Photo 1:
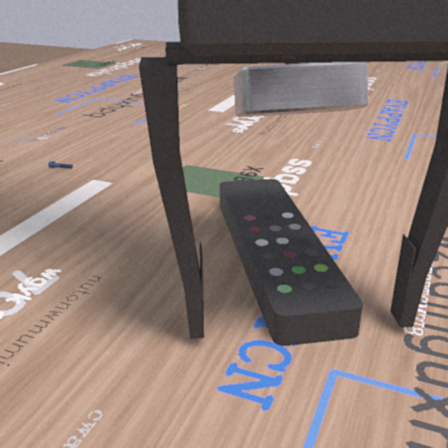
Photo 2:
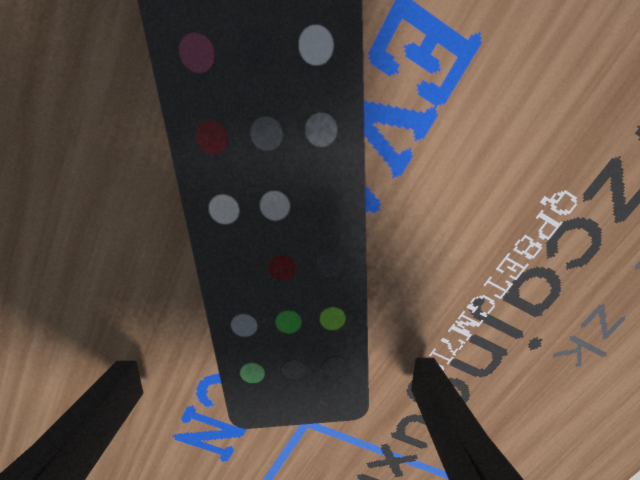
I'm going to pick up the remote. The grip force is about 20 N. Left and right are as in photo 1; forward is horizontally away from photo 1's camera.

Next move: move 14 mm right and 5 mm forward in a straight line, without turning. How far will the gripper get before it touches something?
All the way
